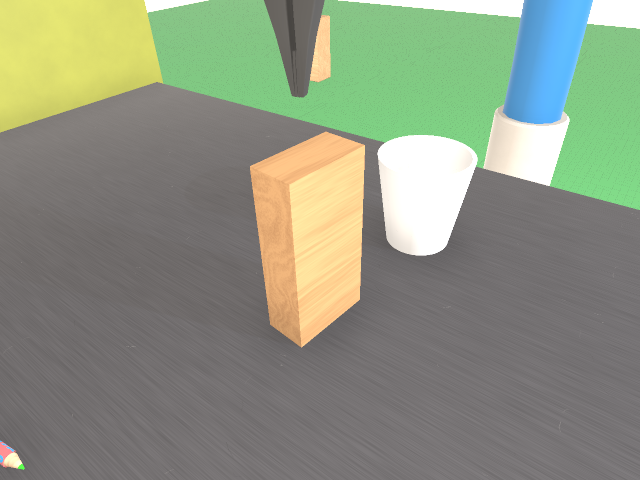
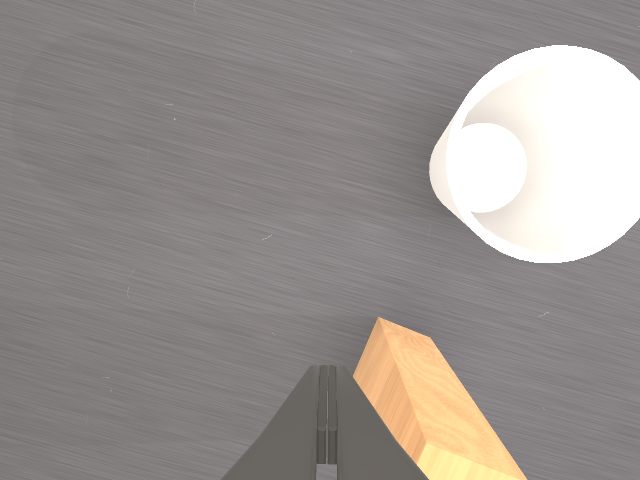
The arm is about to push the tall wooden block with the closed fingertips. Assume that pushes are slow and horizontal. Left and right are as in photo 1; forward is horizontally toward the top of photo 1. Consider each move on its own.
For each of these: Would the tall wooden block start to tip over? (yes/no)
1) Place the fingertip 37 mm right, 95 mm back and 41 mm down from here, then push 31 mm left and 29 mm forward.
yes
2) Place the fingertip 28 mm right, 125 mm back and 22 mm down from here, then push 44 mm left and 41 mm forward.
yes
